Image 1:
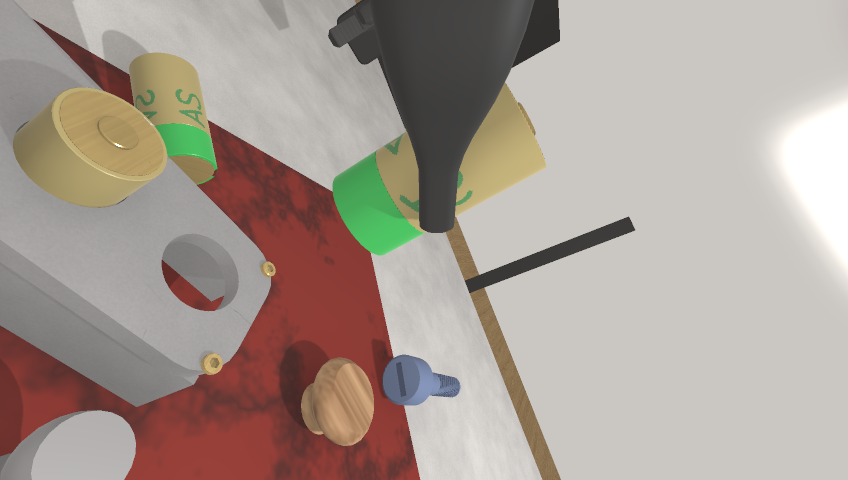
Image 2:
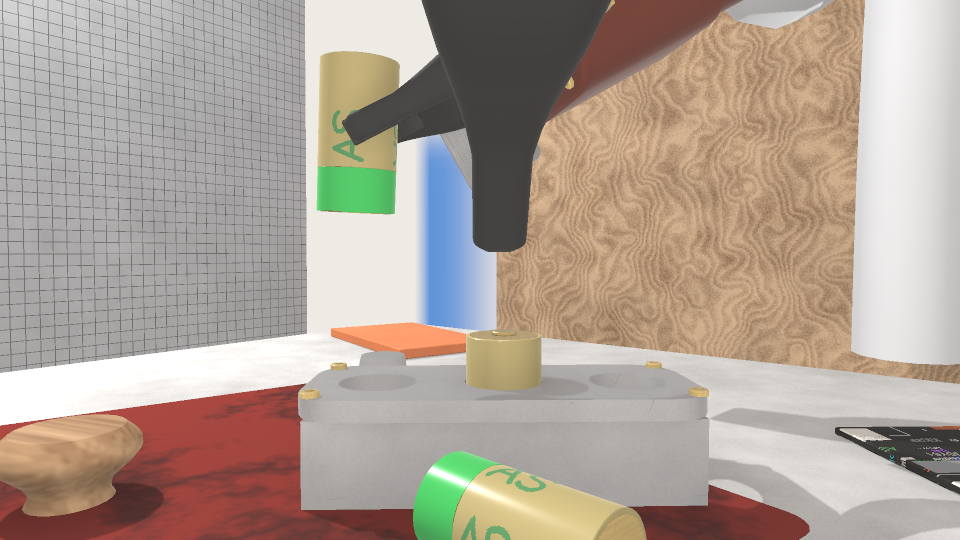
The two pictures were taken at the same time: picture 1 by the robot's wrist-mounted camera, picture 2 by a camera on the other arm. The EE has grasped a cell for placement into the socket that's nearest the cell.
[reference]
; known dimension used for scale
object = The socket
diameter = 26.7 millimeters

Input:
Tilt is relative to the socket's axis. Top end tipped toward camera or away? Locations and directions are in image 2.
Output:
toward
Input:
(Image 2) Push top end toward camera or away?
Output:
away
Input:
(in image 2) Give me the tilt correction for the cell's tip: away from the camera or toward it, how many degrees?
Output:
Toward the camera, 4°
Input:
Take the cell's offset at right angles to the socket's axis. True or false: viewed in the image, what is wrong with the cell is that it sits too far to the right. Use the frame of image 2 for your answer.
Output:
False
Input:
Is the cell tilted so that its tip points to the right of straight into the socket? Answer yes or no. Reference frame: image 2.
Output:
no
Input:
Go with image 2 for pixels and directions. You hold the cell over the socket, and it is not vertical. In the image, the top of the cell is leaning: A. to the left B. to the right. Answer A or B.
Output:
B
